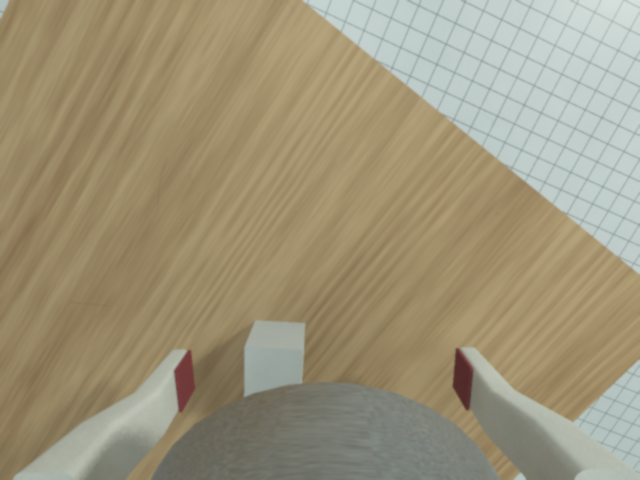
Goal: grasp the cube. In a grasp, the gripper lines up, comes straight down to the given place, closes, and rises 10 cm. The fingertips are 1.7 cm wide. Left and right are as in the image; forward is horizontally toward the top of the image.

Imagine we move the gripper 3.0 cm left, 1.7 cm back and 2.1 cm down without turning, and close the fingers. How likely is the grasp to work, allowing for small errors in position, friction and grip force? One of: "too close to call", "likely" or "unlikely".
likely

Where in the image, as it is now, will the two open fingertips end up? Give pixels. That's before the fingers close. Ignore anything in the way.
(148, 375) and (369, 374)

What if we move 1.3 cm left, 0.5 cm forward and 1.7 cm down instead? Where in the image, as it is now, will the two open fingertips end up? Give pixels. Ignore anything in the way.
(175, 337) and (409, 335)

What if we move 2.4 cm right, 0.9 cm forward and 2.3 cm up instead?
(239, 386) and (556, 383)

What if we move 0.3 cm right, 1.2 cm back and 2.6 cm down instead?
(220, 359) and (437, 357)
